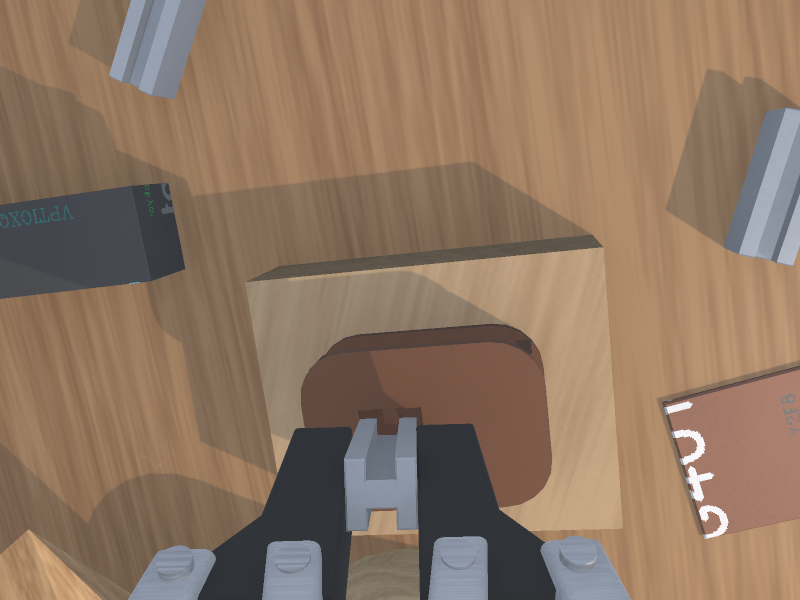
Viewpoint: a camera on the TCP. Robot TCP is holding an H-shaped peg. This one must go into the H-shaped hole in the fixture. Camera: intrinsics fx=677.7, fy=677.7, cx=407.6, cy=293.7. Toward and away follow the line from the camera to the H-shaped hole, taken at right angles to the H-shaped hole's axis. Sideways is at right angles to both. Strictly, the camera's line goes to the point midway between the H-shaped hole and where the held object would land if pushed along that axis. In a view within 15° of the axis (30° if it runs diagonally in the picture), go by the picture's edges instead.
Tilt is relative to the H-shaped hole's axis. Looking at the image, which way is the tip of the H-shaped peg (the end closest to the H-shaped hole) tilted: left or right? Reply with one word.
left

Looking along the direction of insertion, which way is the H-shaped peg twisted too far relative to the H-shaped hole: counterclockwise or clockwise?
clockwise

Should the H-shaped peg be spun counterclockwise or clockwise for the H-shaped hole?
Counterclockwise

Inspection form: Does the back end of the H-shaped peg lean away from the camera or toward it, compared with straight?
The back end leans 13° toward the camera.
